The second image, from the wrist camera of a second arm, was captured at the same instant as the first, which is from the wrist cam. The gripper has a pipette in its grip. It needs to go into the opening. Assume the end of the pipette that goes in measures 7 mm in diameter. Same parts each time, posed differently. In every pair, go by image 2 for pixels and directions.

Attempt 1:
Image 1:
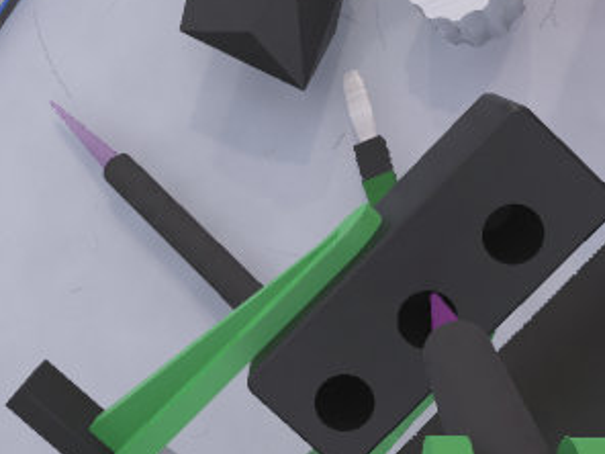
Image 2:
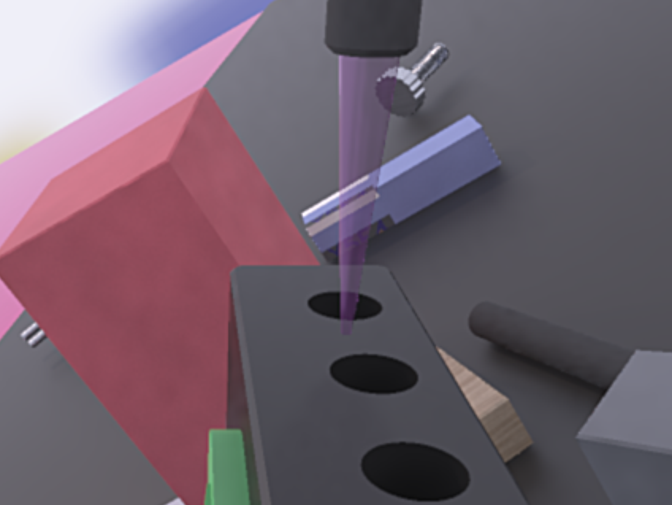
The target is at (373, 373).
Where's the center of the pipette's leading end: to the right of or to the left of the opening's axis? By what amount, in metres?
Left, 0.0040 m

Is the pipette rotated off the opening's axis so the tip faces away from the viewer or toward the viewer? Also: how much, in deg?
0°

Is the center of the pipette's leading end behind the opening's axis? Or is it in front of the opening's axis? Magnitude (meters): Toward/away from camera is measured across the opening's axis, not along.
Behind, 0.0036 m
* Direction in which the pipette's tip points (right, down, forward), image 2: [0.00, 0.91, 0.41]

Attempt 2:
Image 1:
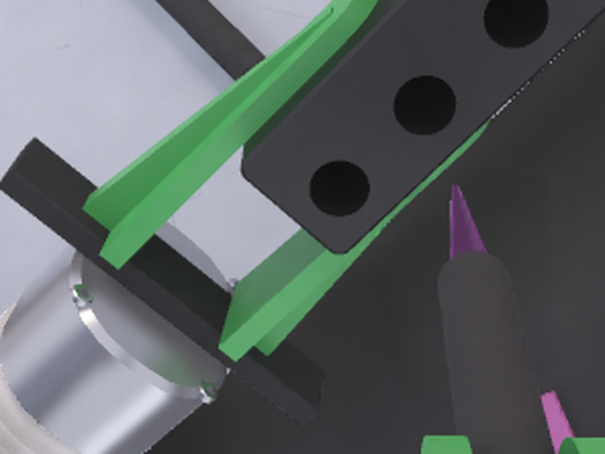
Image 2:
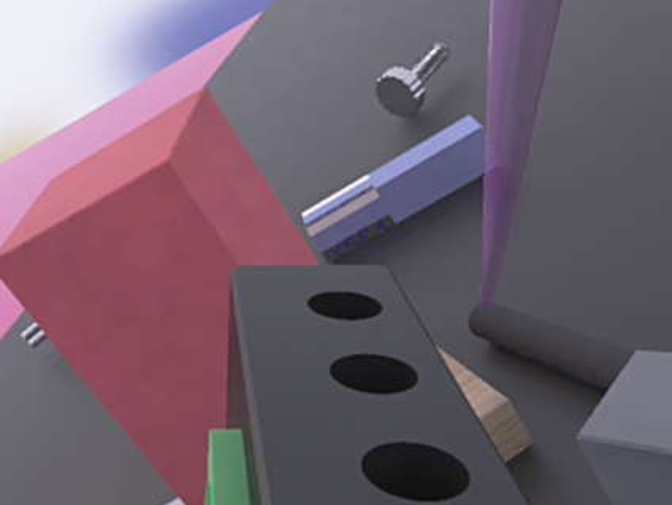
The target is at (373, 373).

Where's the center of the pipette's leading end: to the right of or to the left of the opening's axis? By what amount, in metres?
Right, 0.0124 m

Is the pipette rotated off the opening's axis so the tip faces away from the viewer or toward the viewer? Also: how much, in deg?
Away, 2°

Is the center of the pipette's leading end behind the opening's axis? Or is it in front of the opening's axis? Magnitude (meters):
In front, 0.0014 m
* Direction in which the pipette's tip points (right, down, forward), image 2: [0.03, 0.90, 0.43]

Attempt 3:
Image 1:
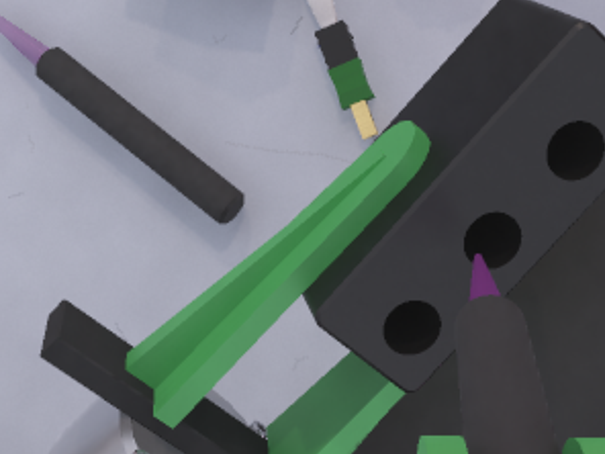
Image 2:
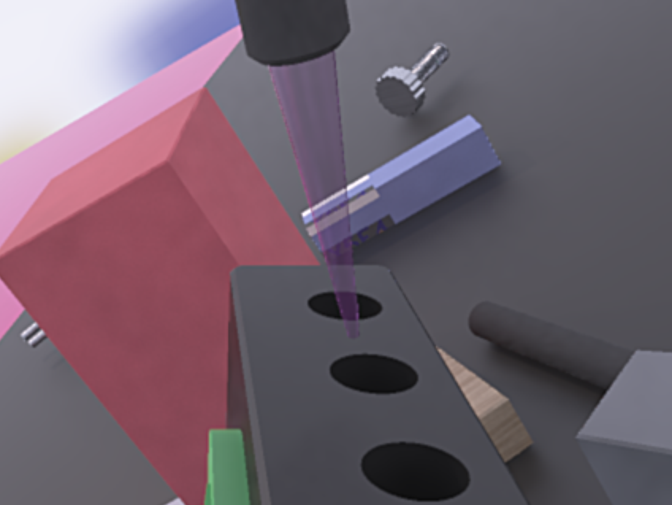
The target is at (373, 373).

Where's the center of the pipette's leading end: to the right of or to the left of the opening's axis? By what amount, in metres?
Left, 0.0028 m

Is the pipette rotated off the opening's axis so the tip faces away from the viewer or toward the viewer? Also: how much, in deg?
Away, 11°

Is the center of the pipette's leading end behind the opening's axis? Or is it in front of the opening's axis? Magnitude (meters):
In front, 0.0045 m
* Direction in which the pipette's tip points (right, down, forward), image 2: [0.26, 0.82, 0.51]

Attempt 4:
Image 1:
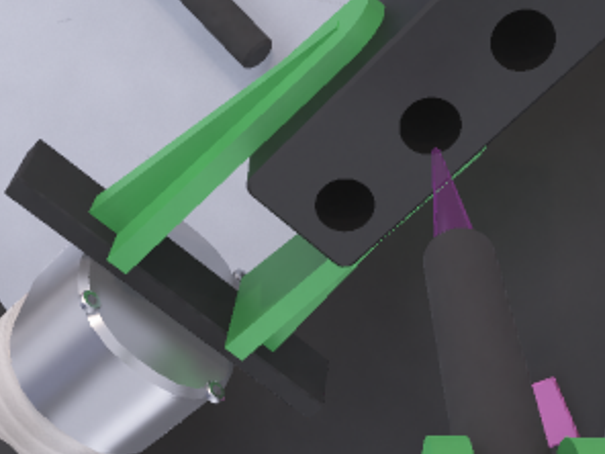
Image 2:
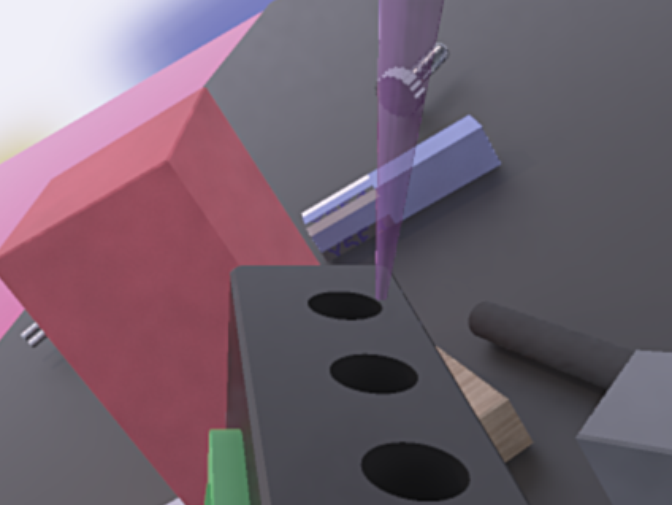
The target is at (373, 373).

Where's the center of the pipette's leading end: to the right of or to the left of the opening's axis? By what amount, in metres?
0.0000 m

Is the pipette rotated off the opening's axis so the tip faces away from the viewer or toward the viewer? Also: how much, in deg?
0°

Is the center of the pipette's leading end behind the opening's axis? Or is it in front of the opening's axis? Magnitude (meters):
0.0000 m
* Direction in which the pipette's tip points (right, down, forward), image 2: [0.00, 0.91, 0.41]

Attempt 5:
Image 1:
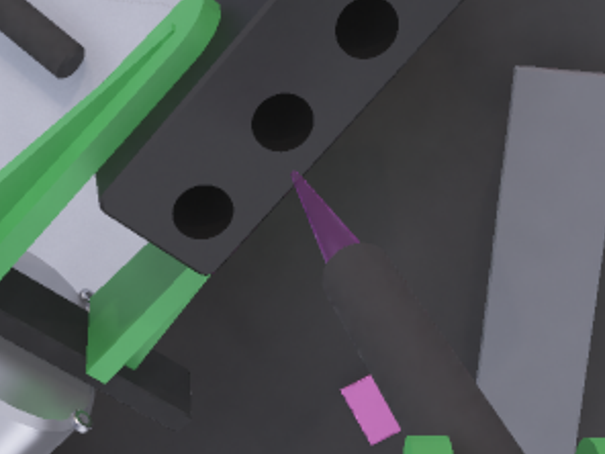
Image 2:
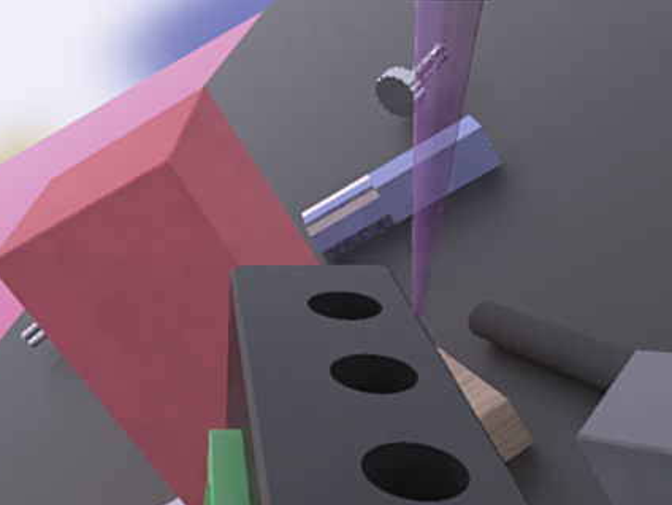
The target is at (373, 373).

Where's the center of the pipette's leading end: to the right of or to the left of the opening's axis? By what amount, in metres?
Right, 0.0045 m

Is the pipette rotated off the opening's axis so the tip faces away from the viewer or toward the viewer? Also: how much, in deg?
Toward, 4°

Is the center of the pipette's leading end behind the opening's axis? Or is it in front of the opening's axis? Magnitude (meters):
In front, 0.0028 m
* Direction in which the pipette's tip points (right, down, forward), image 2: [0.00, 0.94, 0.35]

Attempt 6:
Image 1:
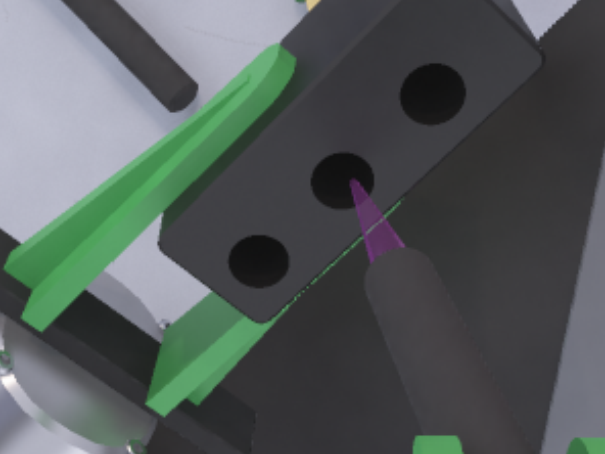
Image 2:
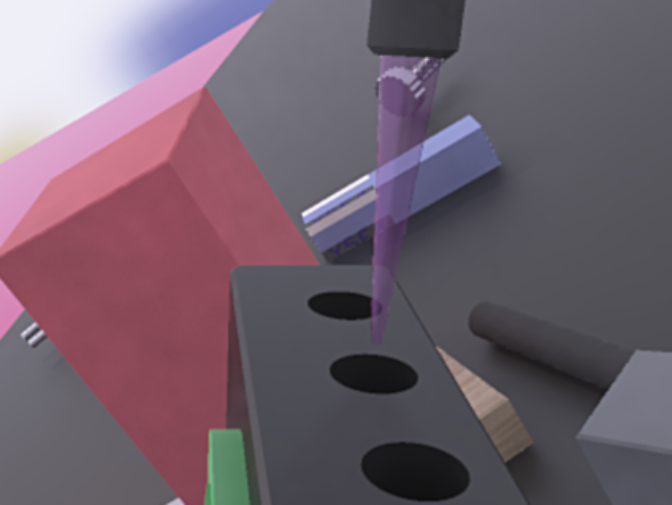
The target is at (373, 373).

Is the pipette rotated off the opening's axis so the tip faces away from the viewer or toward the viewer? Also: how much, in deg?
Toward, 7°

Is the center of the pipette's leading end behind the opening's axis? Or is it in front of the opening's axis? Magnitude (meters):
Behind, 0.0022 m
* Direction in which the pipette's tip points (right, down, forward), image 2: [-0.05, 0.95, 0.30]
